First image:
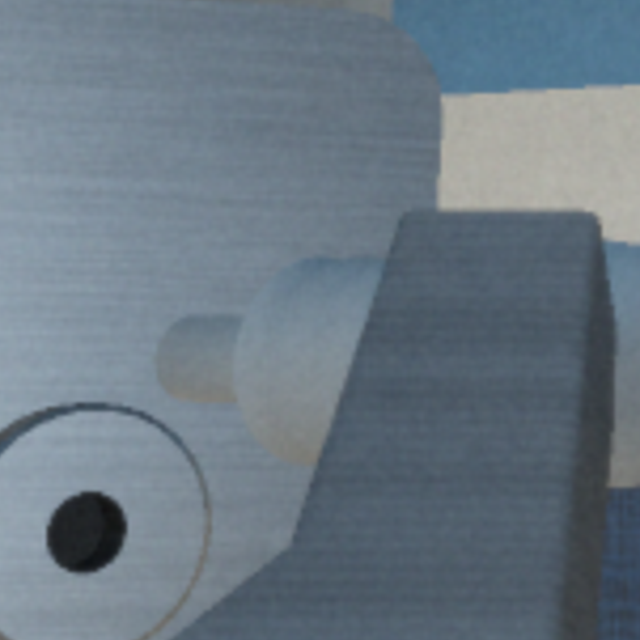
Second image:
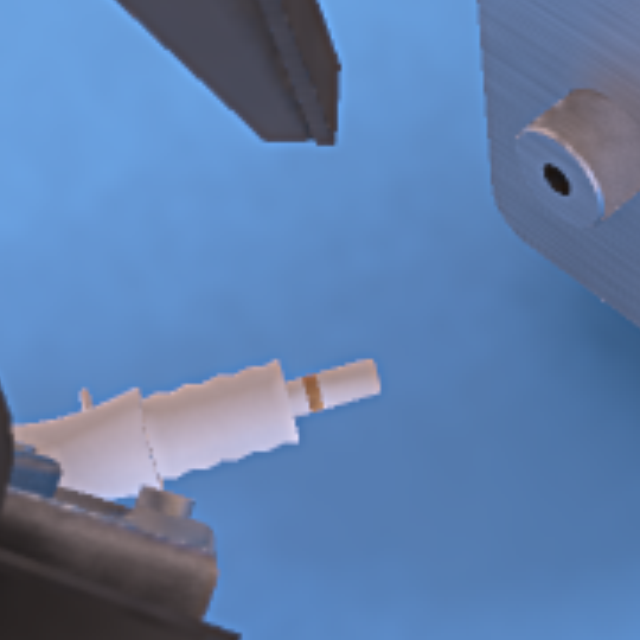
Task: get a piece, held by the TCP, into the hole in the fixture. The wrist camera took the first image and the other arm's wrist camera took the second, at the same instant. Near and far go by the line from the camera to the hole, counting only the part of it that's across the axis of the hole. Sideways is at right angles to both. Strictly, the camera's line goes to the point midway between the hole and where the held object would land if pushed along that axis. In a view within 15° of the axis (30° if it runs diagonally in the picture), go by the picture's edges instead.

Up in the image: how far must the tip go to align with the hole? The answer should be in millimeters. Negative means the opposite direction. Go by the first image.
-8.2

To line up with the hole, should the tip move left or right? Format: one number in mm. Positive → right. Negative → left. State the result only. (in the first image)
-0.3

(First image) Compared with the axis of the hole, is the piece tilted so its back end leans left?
no

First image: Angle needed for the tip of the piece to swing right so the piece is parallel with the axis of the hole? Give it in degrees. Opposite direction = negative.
27
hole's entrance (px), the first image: (86, 532)
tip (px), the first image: (187, 358)
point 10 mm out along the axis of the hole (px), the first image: (112, 538)
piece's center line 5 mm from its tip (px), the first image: (255, 359)
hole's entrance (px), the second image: (556, 179)
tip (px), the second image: (376, 375)
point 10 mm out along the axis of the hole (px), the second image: (490, 232)
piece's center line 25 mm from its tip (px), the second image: (131, 445)
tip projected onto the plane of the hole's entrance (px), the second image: (556, 227)
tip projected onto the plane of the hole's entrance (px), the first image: (107, 371)
